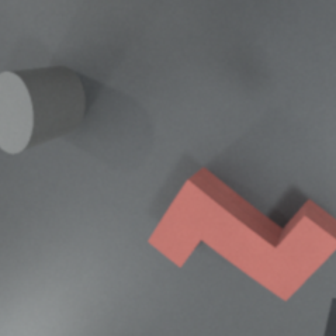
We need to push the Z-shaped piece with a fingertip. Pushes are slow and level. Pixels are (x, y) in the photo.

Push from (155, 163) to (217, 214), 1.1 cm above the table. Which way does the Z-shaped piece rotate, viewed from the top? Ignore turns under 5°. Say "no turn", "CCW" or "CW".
no turn
